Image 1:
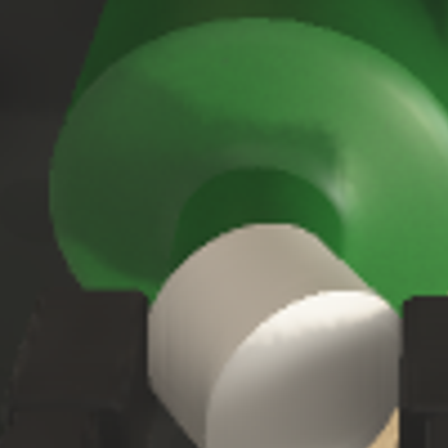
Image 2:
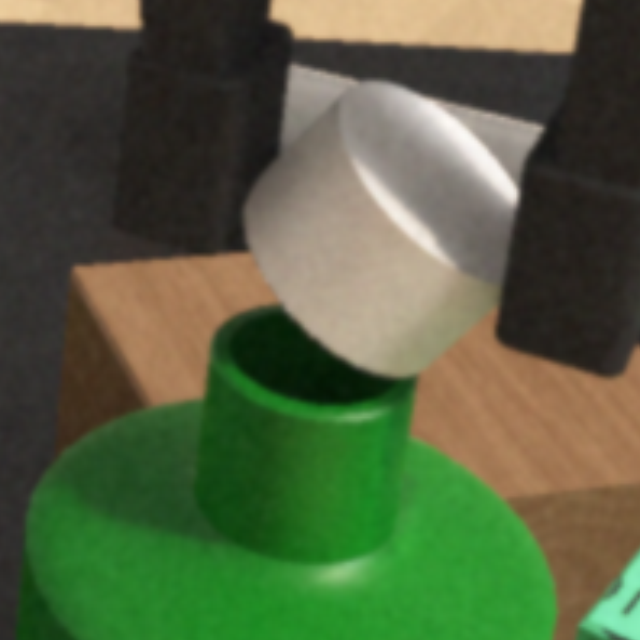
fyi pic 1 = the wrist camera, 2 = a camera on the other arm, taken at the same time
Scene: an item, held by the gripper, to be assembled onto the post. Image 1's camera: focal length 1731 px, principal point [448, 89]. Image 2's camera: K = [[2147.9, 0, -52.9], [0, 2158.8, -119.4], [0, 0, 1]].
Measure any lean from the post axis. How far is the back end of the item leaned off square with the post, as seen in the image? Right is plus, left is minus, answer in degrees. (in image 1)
32°
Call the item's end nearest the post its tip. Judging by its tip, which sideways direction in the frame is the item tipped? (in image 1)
Left
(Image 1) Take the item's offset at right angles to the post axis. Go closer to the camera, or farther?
Farther.
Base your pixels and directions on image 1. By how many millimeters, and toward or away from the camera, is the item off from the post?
4.4 mm toward the camera.
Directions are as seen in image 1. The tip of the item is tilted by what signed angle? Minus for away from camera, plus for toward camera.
-7°
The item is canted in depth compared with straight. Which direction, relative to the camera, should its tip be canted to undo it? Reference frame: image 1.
Toward the camera
